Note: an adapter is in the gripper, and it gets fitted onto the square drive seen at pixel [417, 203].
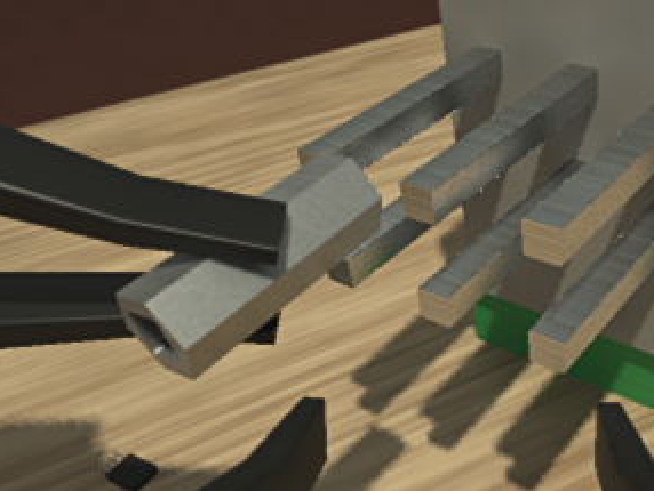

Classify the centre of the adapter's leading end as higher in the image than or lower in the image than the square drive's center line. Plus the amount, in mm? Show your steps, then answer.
Leading end at (351, 191), square drive at (417, 203)
Gap along the axis ≈ 17.0 mm
Pushed straight on, it lands at (404, 156)
Its miss has a component of 46.1 px up in the image
Scale that way ≈ 4.57 px/mm
Offset = 46.1 / 4.57 = 10.1 mm
=> Higher, 10.1 mm
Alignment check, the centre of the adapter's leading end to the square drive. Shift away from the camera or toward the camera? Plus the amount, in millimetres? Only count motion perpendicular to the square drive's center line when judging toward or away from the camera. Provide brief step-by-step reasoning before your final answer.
Leading end at (351, 191), square drive at (417, 203)
Gap along the axis ≈ 17.0 mm
Pushed straight on, it lands at (404, 156)
Its miss has a component of 16.0 px toward the camera
Scale that way ≈ 2.84 px/mm
Offset = 16.0 / 2.84 = 5.6 mm
=> Away, 5.6 mm
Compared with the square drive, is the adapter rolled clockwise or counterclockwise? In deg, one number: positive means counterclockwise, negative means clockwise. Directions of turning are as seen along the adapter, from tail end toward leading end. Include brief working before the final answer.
Across its leading end, its midline runs from (335, 155) to (365, 226)
Matched to the square drive, that would run from (341, 156) to (360, 224)
So it's rolled about 11° counterclockwise
=> 11
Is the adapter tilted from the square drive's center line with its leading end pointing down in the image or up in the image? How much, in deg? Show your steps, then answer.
Leading end at (351, 191)
30 mm back along its center line: (239, 275)
If it were straight, that would be at (237, 267)
The difference has a component of 7.2 px down in the image
At about 5.61 px/mm, that's 7.2 / 5.61 = 1.3 mm
Its tail end leans asin(1.3 / 30) = 2° that way, so its leading end points up in the image
=> Up, 2°
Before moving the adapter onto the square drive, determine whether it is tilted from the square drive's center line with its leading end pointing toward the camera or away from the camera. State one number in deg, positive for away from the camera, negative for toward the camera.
-3
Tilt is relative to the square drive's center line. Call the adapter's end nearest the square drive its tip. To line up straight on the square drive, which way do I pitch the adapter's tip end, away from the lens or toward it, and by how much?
Away from the lens, 3°
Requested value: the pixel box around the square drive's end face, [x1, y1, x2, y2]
[398, 180, 436, 226]
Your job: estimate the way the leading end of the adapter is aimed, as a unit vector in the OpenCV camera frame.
[0.58, -0.58, 0.57]
